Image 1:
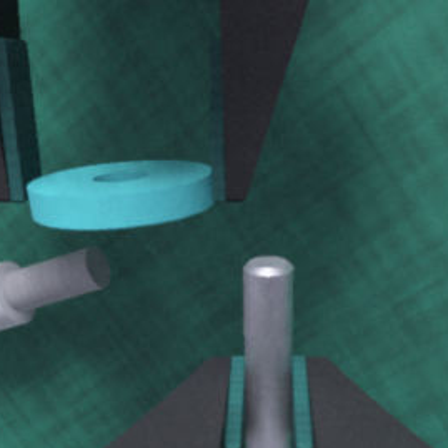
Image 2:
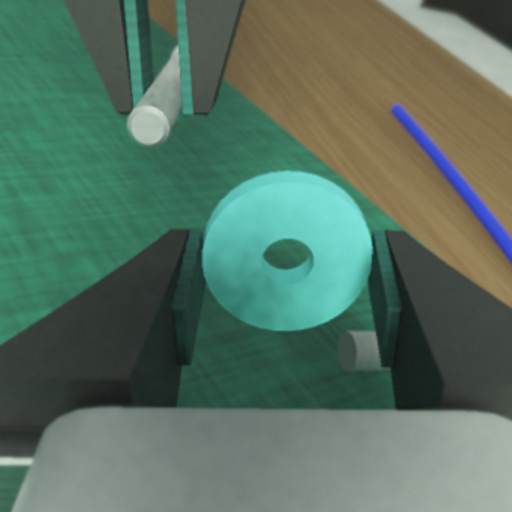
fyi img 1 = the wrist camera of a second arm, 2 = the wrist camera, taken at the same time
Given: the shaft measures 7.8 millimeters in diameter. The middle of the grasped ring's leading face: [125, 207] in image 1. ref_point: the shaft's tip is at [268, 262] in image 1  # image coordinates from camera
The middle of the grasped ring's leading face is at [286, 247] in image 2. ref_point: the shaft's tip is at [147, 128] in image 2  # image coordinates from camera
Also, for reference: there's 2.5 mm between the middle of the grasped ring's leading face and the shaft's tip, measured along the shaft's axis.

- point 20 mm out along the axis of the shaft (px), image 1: [268, 126]
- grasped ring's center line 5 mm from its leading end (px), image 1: [121, 179]
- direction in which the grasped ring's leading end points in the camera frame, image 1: [0.06, 0.90, 0.44]
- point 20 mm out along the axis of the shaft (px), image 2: [124, 166]
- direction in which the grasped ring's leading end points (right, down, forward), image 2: [-0.04, -0.53, 0.85]
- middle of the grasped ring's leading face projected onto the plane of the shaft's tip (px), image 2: [286, 242]
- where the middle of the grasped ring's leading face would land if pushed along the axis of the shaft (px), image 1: [126, 221]
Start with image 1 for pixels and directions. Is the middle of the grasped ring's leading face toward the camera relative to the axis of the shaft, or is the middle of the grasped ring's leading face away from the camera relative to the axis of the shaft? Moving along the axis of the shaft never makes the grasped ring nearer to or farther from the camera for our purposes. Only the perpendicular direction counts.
away
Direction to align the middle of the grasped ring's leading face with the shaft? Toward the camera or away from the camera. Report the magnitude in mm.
25.6 mm toward
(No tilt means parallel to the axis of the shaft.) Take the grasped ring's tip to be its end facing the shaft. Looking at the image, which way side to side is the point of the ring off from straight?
Right
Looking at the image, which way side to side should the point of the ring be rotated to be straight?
Left
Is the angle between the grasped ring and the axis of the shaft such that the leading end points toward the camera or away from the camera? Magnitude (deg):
2° toward
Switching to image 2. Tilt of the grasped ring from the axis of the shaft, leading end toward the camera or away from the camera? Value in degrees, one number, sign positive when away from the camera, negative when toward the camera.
-1
